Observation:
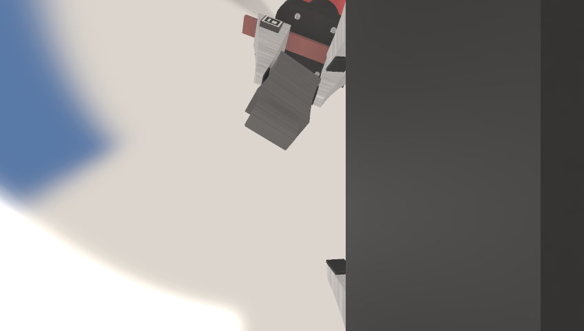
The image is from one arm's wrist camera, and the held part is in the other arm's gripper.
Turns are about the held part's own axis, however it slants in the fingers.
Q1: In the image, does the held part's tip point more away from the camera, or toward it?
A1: toward

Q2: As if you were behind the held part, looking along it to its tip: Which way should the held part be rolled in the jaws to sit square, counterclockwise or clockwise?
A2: clockwise

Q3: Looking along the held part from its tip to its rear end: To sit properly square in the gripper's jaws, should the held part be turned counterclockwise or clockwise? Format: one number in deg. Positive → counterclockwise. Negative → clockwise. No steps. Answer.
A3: 15

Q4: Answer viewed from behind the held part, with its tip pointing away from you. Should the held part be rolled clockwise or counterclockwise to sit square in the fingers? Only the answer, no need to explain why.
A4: clockwise
